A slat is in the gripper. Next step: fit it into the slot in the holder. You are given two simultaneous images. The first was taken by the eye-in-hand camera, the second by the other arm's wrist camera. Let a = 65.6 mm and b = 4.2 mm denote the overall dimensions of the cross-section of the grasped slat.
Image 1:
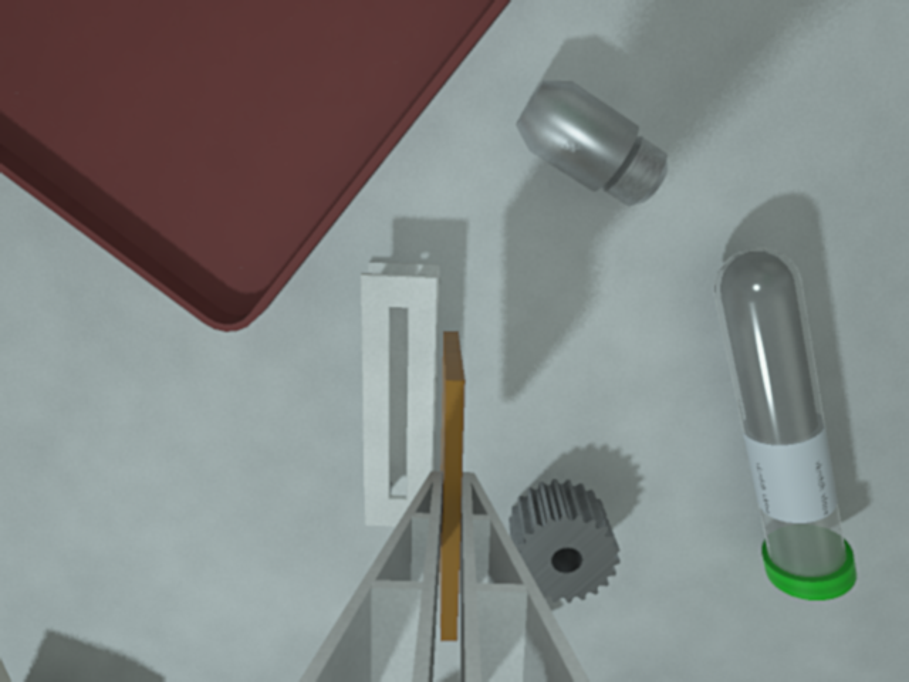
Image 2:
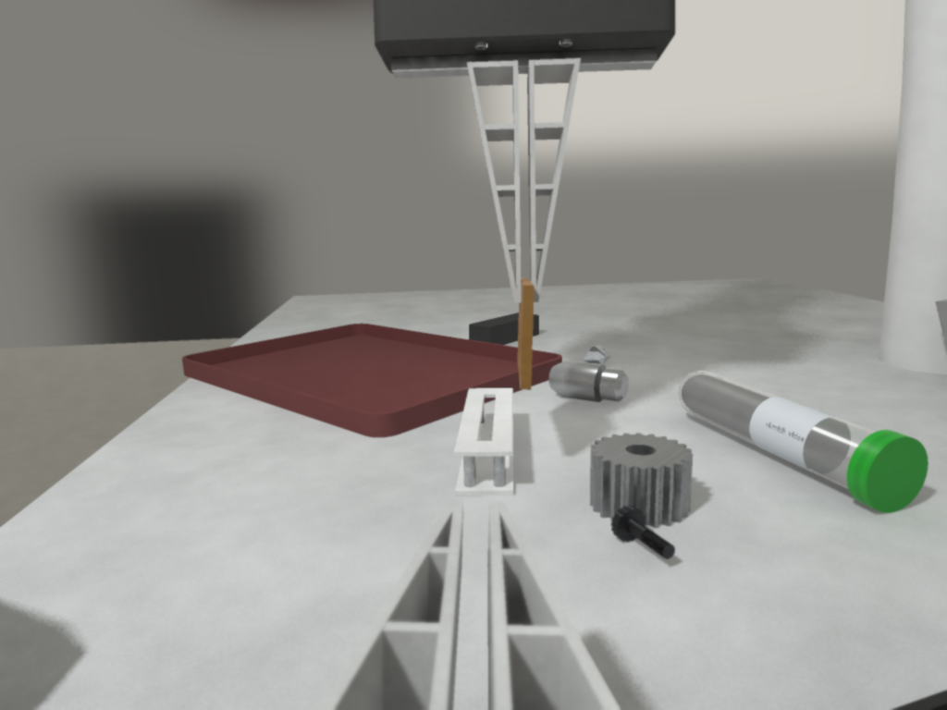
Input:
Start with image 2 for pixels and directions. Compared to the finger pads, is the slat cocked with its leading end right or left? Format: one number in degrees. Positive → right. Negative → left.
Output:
-2

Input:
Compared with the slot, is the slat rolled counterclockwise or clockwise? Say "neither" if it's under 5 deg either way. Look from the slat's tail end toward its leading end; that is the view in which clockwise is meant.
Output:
neither

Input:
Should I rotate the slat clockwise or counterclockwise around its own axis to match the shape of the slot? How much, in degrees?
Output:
Clockwise, 1 deg

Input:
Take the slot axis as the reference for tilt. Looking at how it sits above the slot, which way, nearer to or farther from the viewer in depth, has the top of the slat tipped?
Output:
Away from the viewer

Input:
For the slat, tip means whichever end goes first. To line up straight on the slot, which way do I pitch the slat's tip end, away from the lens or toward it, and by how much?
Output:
Away from the lens, 4°

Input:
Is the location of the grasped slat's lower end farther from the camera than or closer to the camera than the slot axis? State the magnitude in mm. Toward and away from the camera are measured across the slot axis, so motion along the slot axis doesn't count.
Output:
Closer, 0.7 mm

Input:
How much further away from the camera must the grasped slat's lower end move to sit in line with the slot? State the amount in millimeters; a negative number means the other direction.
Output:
0.7

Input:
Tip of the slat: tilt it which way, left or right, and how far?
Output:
2° to the right

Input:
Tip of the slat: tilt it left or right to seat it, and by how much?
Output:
Right by 2°

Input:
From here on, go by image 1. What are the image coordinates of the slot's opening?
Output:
(398, 408)

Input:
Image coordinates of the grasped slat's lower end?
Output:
(448, 440)

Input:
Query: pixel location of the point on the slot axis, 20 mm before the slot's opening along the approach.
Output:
(391, 439)

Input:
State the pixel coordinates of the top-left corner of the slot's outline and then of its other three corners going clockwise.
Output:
(389, 307), (408, 307), (406, 498), (389, 498)

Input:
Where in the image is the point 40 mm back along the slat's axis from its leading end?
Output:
(451, 516)

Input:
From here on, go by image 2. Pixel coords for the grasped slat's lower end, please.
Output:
(523, 374)

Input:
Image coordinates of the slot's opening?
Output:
(487, 414)

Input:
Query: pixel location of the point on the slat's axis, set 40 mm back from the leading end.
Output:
(526, 284)

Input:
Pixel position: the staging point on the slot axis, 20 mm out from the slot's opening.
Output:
(486, 371)

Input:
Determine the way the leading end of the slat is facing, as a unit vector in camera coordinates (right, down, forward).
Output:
[-0.02, 0.99, 0.16]

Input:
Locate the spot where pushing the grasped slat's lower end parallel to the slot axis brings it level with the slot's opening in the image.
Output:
(523, 414)

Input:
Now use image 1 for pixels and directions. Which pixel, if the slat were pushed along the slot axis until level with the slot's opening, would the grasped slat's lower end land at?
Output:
(449, 411)

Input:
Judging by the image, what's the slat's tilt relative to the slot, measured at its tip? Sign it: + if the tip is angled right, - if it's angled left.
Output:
-2°

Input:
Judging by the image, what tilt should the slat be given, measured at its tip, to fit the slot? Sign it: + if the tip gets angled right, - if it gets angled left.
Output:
2°
